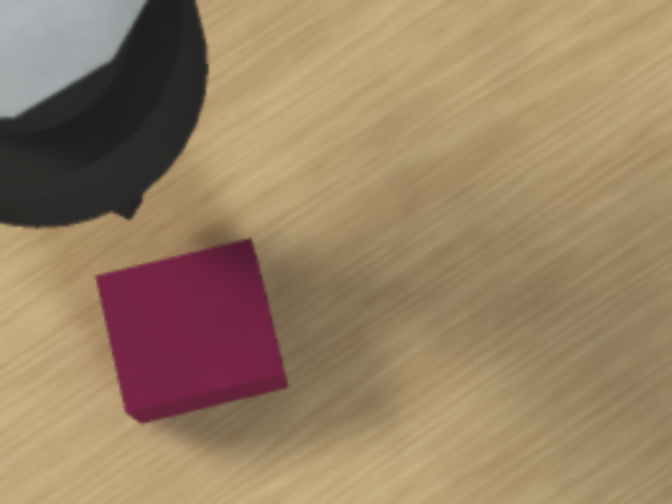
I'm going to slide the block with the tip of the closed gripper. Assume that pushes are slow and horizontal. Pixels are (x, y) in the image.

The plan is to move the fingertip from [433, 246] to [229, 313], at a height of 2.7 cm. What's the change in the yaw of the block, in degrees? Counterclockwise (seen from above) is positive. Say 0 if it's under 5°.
0
